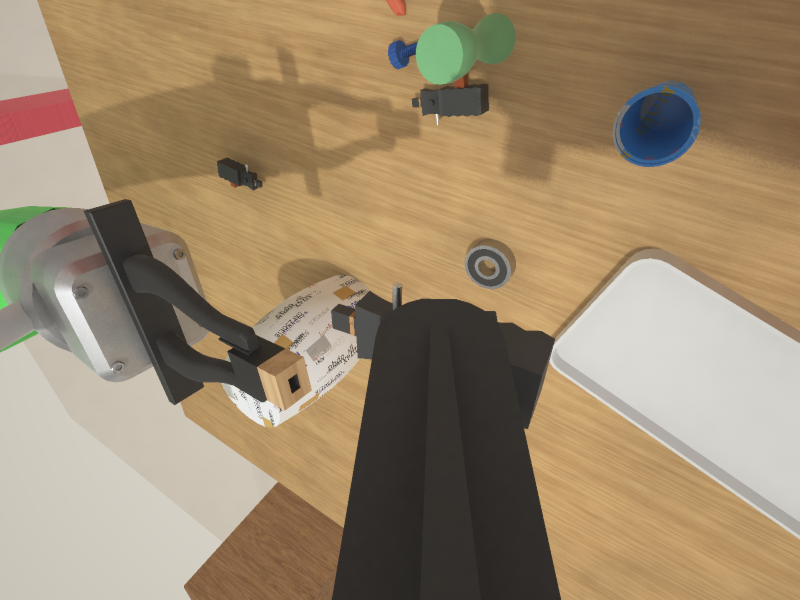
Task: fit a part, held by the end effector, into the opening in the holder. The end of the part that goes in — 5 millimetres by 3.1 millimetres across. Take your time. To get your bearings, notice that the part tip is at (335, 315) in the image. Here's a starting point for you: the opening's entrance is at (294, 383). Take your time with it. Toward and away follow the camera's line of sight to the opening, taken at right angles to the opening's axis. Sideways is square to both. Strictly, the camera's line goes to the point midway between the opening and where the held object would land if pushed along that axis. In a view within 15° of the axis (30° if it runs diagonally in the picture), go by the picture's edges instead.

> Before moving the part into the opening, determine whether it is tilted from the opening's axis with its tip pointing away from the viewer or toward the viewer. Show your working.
Tip at (335, 315)
30 mm back along its center line: (459, 356)
If it were straight, that would be at (446, 355)
The difference has a component of 16.5 px away from the viewer
At about 2.4 px/mm, that's 16.5 / 2.4 = 6.9 mm
Its rear end leans asin(6.9 / 30) = 13° that way, so its tip points toward the viewer
So: toward

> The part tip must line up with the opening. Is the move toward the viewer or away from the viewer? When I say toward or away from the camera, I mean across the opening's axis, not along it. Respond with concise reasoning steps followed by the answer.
Tip at (335, 315), opening at (294, 383)
Gap along the axis ≈ 25.1 mm
Pushed straight in, it lands at (267, 291)
Its miss has a component of 64.1 px toward the viewer
Scale that way ≈ 2.68 px/mm
Offset = 64.1 / 2.68 = 23.9 mm
So: away
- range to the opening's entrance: 13.8 cm
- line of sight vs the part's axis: 61 degrees
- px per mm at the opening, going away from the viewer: 2.4
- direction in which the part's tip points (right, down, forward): [-0.89, -0.27, 0.38]
